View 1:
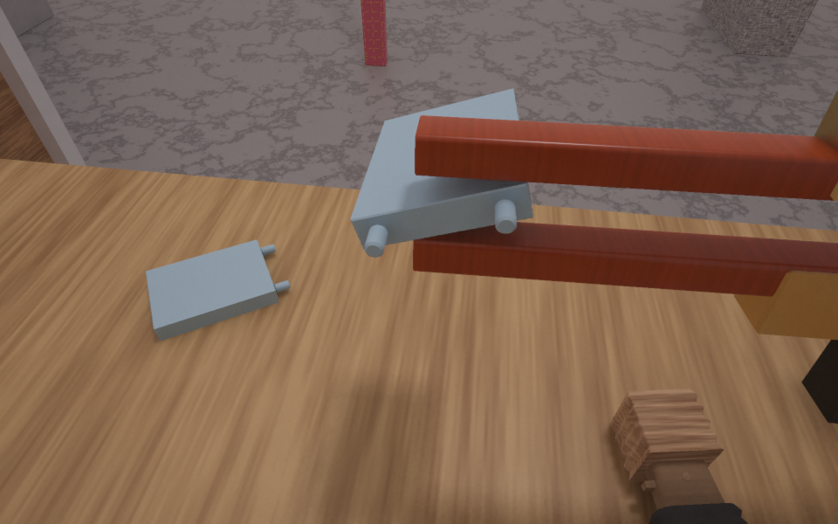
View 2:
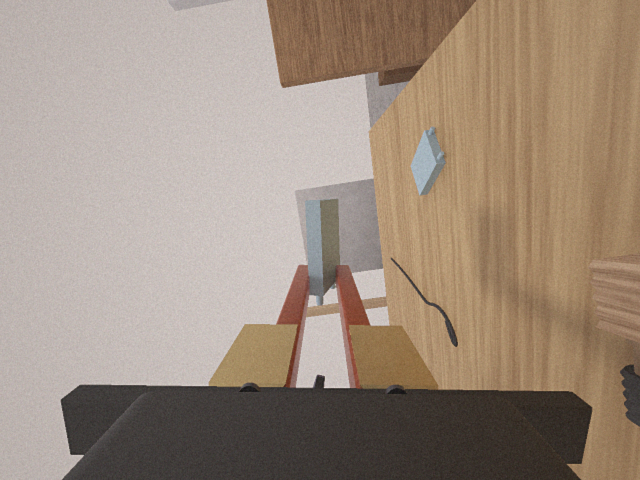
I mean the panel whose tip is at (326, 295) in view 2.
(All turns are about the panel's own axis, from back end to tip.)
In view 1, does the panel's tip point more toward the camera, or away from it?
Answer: toward
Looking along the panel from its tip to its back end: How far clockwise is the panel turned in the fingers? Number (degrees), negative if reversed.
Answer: -18
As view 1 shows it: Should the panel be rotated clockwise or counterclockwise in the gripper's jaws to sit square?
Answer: clockwise
